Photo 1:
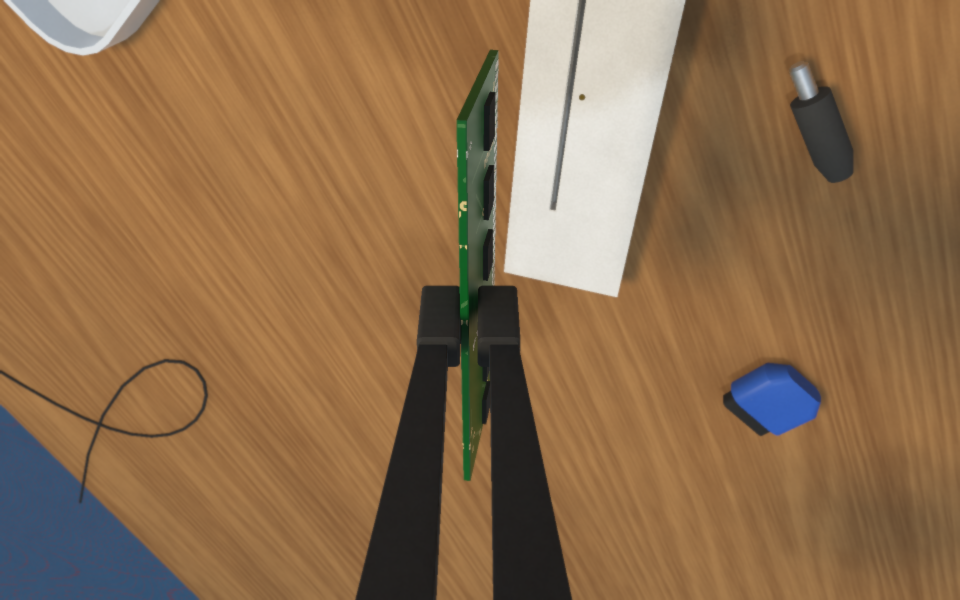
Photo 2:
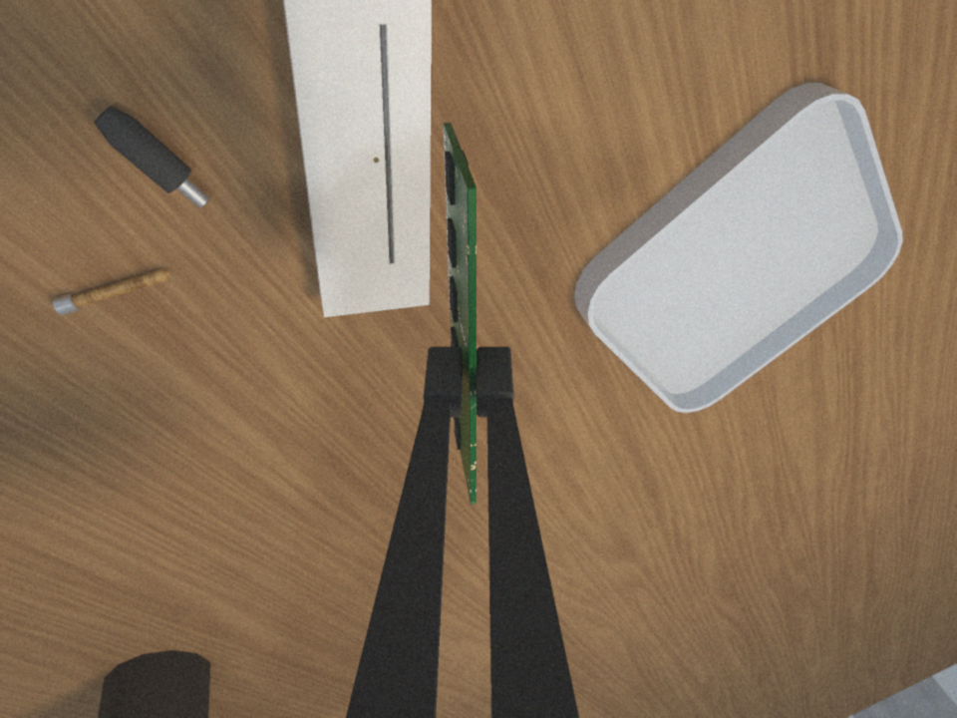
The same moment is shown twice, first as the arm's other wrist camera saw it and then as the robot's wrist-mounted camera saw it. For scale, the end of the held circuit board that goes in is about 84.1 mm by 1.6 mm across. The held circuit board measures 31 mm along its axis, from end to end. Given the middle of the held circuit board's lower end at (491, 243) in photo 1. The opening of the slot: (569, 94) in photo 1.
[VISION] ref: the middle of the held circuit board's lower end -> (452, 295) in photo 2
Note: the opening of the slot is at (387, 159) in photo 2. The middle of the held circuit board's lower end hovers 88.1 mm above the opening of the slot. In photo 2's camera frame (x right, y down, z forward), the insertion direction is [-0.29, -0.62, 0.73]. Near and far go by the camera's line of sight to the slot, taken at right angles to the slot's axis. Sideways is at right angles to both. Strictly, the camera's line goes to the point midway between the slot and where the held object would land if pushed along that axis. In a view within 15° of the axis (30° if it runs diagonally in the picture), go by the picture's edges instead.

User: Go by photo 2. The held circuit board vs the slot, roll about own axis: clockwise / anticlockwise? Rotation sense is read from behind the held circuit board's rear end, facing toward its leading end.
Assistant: anticlockwise
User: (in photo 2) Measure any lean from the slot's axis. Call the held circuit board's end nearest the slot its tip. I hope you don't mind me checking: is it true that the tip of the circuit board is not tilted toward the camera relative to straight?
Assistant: Yes
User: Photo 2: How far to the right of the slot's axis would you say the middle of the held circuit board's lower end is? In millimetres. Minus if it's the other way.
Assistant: 0.0
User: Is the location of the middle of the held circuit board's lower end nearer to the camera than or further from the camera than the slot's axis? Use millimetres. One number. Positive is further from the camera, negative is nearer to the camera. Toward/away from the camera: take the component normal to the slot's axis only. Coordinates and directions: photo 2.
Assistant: 0.2
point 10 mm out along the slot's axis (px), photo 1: (562, 107)
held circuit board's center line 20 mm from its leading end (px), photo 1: (475, 299)
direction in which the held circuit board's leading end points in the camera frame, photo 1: [0.17, -0.61, 0.78]
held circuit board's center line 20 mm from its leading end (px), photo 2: (464, 345)
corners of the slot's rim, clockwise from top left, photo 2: (379, 30), (386, 30), (394, 260), (389, 260)
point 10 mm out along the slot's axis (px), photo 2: (393, 170)
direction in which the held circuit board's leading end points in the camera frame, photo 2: [-0.17, -0.63, 0.75]
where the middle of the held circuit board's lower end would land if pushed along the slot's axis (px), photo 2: (388, 159)
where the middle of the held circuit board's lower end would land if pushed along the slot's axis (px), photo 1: (568, 94)
